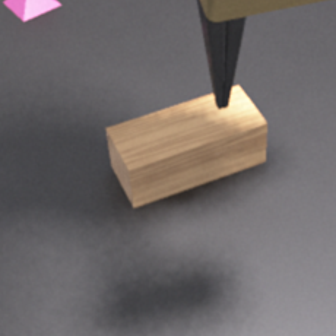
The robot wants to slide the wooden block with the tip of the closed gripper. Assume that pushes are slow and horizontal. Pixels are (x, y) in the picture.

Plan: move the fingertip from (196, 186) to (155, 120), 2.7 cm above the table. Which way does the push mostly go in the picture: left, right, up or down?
up

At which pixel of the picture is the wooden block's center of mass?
(187, 145)

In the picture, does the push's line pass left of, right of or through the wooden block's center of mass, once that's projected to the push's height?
Left of it

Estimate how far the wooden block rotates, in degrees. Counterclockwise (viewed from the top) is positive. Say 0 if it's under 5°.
-43
